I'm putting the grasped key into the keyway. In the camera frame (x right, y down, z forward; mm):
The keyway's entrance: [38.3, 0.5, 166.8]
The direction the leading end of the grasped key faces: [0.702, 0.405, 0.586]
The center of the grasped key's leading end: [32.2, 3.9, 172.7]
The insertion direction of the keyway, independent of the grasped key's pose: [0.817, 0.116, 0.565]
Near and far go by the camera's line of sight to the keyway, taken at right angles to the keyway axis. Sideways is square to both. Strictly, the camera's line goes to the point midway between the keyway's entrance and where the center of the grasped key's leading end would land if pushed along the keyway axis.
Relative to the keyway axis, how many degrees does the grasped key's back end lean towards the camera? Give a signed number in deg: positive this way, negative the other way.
3
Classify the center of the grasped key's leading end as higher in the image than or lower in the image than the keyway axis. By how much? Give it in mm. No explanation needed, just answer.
4 mm lower
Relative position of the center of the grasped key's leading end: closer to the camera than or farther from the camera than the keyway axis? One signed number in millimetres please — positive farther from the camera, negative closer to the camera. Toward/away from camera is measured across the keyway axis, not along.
8
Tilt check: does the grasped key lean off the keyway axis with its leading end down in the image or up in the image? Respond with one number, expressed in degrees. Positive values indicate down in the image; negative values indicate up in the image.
18
